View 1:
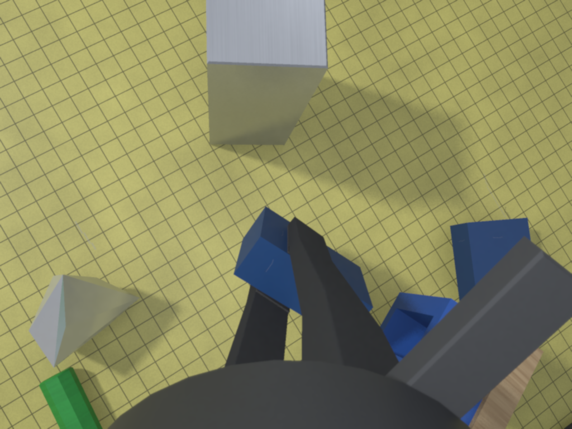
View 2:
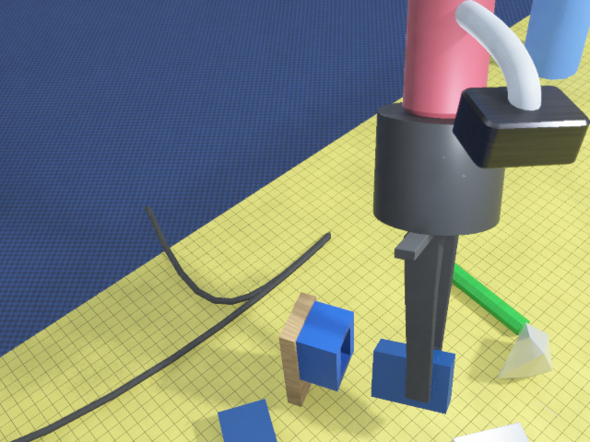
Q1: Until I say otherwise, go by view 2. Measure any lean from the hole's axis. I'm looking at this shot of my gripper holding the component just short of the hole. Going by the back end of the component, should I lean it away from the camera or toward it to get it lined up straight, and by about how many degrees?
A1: Away from the camera, 4°
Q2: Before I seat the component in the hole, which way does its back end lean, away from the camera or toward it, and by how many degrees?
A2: Toward the camera, by 4 degrees.
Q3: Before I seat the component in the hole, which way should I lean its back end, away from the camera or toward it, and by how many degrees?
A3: Away from the camera, by 4 degrees.
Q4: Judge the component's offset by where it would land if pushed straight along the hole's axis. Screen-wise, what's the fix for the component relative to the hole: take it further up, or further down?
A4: Take it further up on the screen.
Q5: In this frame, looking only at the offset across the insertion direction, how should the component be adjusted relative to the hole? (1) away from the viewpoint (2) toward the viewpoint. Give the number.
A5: 2
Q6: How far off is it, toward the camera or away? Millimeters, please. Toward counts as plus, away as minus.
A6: -6.2 mm
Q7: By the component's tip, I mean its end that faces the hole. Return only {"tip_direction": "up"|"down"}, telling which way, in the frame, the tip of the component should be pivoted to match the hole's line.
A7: {"tip_direction": "up"}
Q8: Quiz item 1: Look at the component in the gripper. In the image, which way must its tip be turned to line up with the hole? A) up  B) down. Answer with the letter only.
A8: A
